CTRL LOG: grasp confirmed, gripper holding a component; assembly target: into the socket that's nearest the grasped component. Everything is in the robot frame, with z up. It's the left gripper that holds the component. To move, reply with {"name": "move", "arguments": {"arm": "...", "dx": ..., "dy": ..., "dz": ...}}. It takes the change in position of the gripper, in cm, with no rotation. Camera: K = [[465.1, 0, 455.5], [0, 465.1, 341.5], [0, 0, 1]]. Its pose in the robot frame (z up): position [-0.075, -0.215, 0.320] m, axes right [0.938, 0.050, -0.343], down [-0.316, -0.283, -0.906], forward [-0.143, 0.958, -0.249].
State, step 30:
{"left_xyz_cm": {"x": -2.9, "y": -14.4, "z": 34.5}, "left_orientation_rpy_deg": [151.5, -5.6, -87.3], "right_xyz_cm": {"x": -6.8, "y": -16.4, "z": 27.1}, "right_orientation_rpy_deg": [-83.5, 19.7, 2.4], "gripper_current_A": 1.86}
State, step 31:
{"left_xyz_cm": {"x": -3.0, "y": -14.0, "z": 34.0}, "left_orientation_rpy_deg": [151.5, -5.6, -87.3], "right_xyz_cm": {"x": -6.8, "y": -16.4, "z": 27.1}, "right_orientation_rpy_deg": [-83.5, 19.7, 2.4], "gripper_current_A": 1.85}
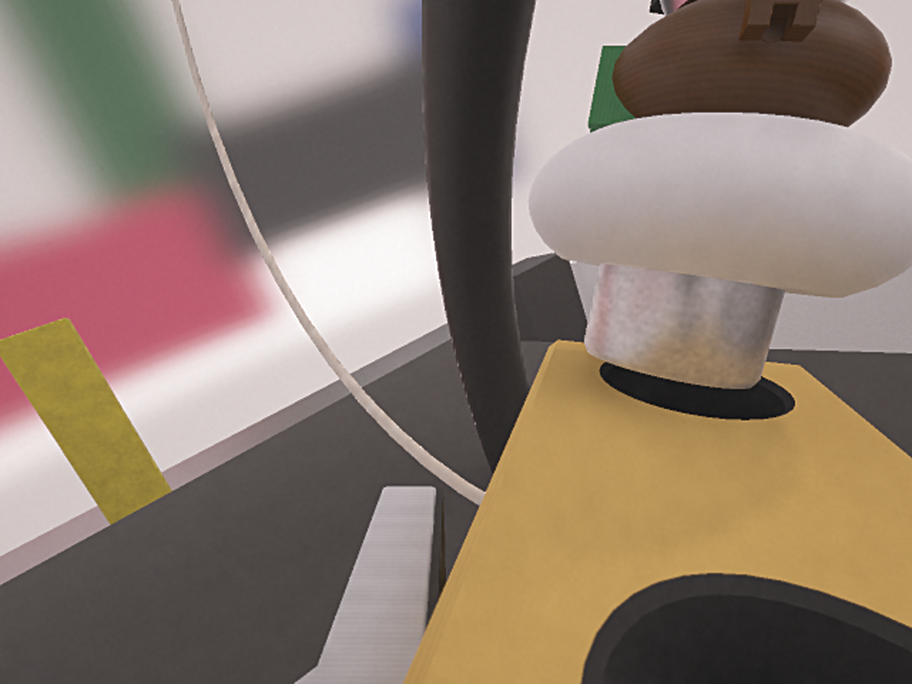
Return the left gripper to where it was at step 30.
{"name": "move", "arguments": {"arm": "left", "dx": 0.1, "dy": -0.4, "dz": 0.5}}
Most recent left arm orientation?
[151.5, -5.6, -87.3]
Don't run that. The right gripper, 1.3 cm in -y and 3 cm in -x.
{"name": "move", "arguments": {"arm": "right", "dx": -3.0, "dy": -1.3, "dz": 0.0}}
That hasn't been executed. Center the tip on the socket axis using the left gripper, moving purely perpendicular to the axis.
{"name": "move", "arguments": {"arm": "left", "dx": 0.4, "dy": 0.1, "dz": -0.2}}
